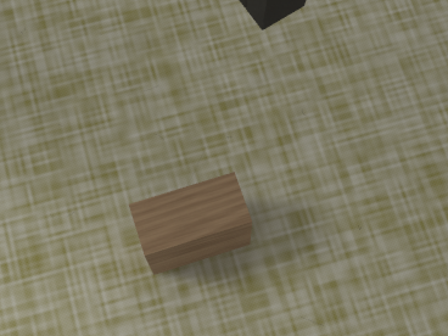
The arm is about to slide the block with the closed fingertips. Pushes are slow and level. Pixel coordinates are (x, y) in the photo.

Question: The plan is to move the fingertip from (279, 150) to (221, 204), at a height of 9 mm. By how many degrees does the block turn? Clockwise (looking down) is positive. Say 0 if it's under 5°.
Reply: 0
